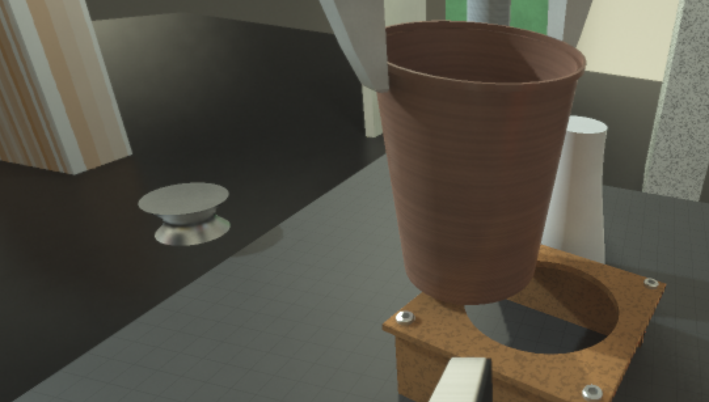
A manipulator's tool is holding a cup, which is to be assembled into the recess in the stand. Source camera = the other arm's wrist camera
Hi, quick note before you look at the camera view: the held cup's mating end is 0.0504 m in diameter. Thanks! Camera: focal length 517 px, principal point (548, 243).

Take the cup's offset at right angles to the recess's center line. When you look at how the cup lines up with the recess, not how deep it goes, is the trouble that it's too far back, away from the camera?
Yes
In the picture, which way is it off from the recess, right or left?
left
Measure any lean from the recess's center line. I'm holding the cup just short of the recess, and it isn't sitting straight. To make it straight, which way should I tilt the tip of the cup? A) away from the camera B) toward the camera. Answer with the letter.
B
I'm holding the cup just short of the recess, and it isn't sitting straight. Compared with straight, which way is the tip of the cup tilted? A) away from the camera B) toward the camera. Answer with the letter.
A
